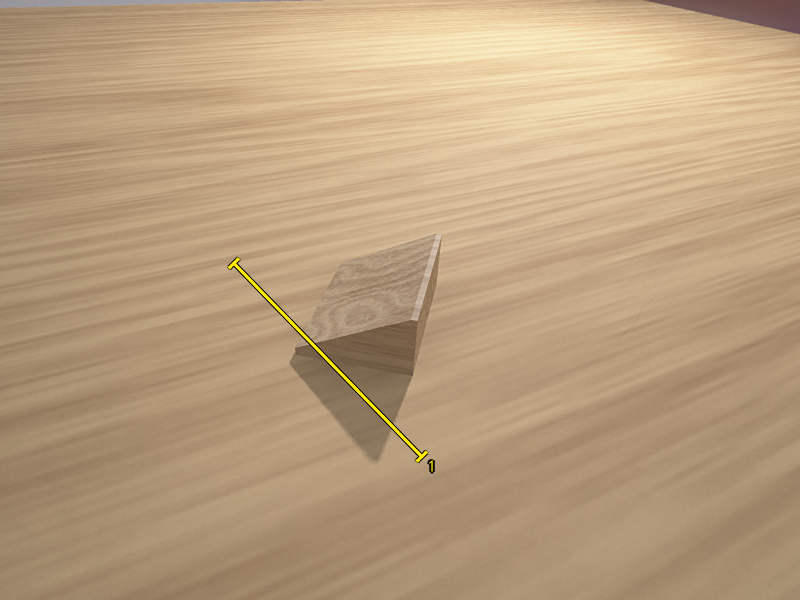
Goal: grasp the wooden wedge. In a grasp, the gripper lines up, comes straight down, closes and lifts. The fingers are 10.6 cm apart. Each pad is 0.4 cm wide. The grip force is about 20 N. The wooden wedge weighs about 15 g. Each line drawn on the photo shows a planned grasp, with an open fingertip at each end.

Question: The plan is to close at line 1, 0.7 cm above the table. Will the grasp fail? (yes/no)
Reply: yes
